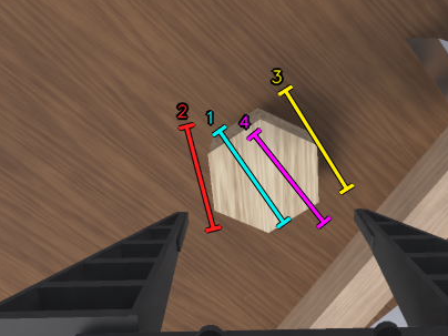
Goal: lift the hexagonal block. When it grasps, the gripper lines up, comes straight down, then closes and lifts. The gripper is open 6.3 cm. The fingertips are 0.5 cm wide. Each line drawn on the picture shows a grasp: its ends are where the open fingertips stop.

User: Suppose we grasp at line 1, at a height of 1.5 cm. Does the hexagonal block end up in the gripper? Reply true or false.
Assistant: true
